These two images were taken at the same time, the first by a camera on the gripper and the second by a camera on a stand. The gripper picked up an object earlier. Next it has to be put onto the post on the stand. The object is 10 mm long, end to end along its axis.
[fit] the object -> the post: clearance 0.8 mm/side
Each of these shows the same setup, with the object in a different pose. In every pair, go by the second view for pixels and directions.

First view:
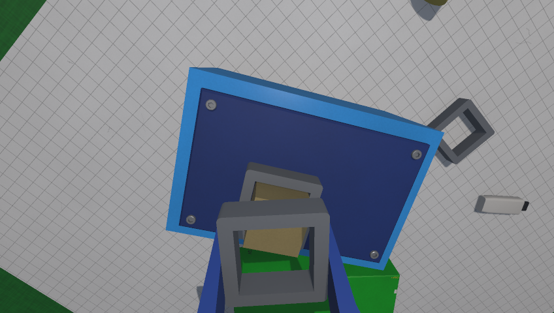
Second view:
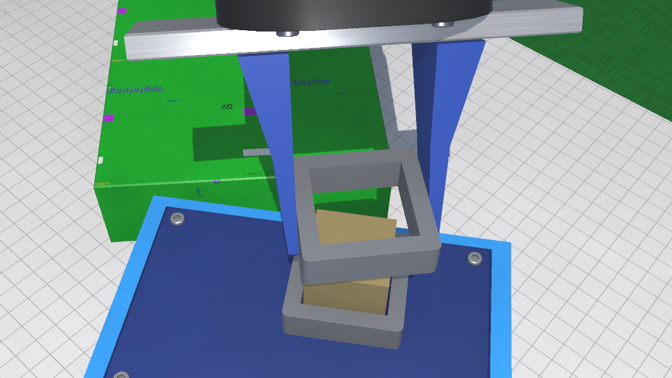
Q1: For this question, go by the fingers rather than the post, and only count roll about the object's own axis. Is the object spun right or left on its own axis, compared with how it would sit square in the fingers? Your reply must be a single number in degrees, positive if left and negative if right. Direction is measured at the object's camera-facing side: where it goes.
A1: 0
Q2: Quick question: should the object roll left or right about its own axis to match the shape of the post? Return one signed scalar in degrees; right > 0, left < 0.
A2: -16
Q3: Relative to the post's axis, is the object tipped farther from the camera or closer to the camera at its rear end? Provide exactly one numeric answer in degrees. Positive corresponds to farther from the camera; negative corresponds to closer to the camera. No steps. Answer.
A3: 0
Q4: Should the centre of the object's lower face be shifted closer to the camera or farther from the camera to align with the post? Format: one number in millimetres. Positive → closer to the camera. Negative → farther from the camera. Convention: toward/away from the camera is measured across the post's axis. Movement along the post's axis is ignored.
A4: -1.7
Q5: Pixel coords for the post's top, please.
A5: (351, 246)
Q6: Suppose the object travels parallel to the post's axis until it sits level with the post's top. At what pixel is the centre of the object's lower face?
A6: (358, 252)

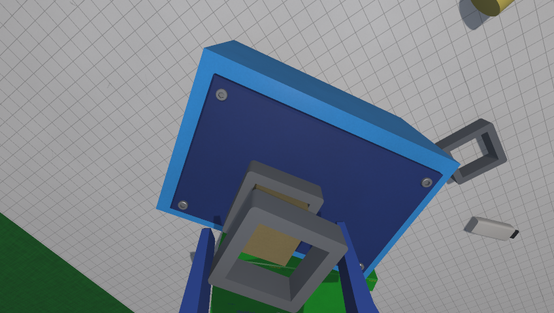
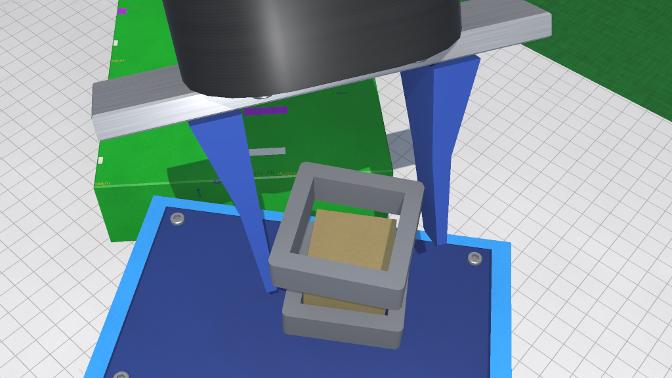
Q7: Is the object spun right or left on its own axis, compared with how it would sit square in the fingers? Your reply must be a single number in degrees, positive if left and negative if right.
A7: +30
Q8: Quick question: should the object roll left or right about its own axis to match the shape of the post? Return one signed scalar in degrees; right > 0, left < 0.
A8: +5
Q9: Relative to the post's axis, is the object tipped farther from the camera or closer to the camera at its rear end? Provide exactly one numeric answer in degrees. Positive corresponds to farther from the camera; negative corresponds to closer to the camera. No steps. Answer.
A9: -2
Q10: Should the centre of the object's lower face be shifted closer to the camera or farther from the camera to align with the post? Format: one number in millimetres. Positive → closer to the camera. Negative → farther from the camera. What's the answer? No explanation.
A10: -4.7
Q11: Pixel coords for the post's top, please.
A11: (351, 246)
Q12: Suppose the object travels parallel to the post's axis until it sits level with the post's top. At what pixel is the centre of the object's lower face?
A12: (347, 260)

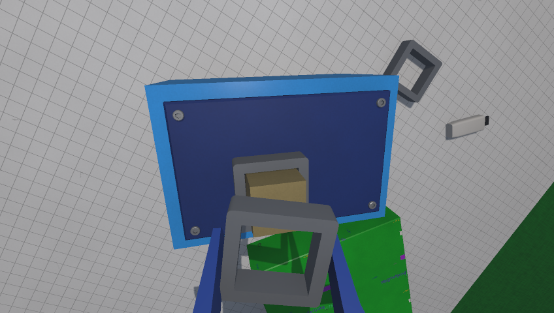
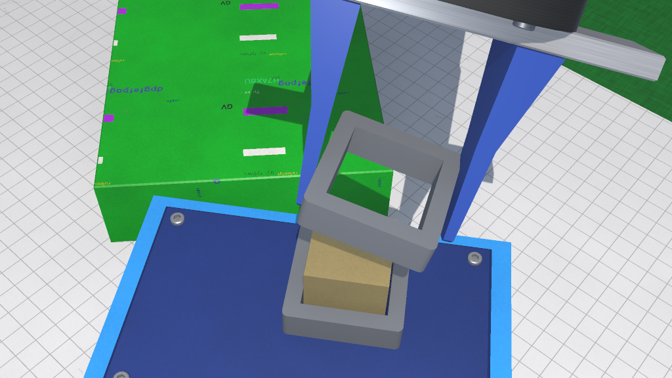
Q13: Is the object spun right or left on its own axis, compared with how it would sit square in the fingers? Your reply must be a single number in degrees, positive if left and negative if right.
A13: +10
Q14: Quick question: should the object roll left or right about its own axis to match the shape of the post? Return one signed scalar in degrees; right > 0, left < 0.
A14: +10
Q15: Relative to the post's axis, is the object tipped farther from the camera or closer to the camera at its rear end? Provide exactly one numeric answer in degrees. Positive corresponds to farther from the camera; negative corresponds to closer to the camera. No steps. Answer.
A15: 0
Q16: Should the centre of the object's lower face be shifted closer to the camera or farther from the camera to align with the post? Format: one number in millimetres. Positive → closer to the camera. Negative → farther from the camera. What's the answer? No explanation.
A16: +2.6
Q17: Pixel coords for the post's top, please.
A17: (351, 246)
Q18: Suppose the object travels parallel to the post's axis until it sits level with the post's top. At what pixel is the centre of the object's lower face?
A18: (372, 241)

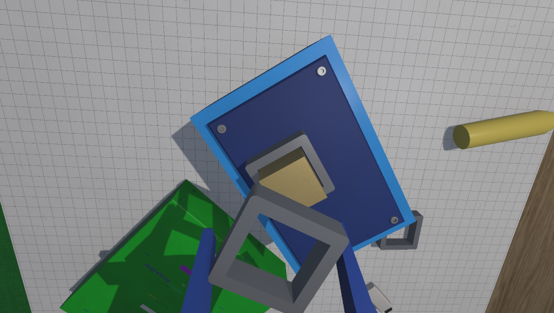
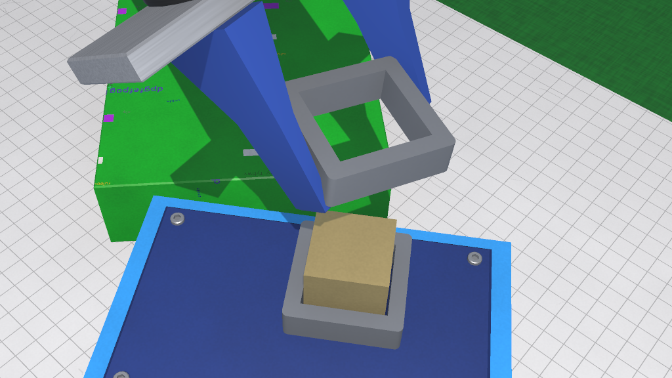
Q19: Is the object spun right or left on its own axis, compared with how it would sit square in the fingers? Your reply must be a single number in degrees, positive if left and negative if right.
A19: +29
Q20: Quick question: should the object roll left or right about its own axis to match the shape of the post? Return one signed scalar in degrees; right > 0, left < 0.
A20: -33
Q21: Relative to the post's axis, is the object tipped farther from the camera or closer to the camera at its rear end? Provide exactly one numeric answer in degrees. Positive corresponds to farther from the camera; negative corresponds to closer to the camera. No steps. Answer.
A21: 0
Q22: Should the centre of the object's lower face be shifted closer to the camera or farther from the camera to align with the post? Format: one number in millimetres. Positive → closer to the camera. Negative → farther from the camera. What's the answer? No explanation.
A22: +10.6
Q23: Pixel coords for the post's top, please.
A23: (351, 246)
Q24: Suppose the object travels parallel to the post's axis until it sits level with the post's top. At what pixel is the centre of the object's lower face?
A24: (353, 216)
